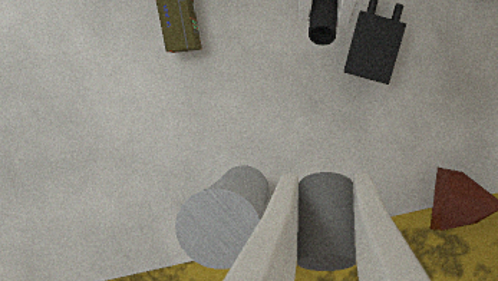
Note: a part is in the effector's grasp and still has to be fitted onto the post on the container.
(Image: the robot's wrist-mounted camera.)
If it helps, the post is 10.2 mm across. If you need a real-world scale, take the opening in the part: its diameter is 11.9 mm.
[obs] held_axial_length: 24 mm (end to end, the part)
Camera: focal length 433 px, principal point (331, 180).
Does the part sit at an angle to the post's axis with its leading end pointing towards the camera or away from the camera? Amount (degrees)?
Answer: 2 degrees towards

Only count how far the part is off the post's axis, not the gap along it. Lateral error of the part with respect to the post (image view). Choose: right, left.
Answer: Right

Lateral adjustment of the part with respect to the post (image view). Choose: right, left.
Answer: Left

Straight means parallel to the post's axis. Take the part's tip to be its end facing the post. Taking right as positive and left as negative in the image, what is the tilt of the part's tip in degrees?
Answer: -3°

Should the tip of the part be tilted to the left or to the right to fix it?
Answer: The tip should be tilted to the right.

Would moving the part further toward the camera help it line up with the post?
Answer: No

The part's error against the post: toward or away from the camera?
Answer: Toward
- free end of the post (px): (322, 35)
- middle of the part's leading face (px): (325, 184)
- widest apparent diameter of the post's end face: 28 px
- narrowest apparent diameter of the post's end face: 21 px
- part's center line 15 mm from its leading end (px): (326, 232)
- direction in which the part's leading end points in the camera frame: [-0.01, -0.89, 0.45]
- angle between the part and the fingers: 42 degrees
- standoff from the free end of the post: 62 mm
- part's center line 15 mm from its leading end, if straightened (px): (323, 231)
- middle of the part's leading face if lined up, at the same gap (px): (310, 185)
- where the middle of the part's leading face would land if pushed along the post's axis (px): (334, 33)
